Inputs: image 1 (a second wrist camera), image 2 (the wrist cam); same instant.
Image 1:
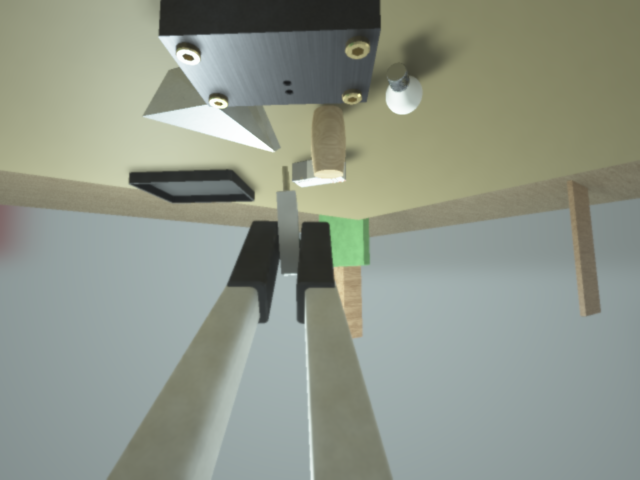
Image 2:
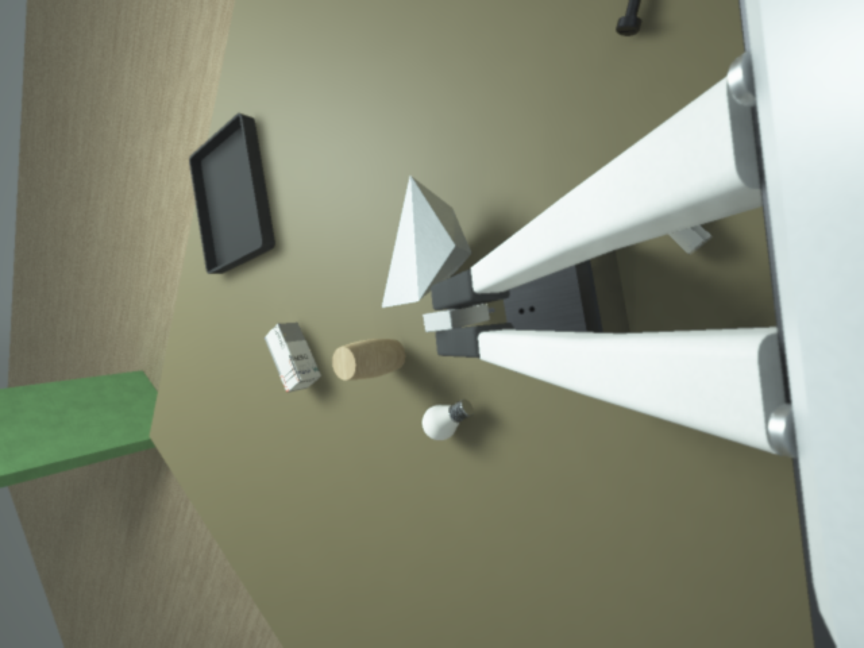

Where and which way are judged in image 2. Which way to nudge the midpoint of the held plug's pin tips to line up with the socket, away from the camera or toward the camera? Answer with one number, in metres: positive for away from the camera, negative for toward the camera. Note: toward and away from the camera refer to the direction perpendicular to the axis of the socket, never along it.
-0.005

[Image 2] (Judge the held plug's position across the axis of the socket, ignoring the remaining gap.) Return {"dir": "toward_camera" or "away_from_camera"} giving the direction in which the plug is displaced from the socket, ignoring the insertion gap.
{"dir": "away_from_camera"}

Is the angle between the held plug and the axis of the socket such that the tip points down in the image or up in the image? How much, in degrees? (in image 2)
Up, 4°

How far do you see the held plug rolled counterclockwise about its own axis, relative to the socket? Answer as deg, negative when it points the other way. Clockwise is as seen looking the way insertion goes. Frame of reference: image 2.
-3
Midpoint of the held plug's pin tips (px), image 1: (285, 169)
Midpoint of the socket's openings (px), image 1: (288, 87)
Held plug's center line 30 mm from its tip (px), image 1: (291, 258)
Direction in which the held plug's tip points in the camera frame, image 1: [-0.08, -0.99, 0.12]
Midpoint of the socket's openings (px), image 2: (526, 310)
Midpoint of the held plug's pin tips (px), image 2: (486, 311)
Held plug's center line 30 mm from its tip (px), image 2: (445, 320)
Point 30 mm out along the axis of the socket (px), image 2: (494, 313)
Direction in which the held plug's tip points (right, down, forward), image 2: [0.58, -0.13, 0.81]
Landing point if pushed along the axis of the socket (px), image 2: (515, 308)
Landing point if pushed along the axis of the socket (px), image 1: (285, 96)
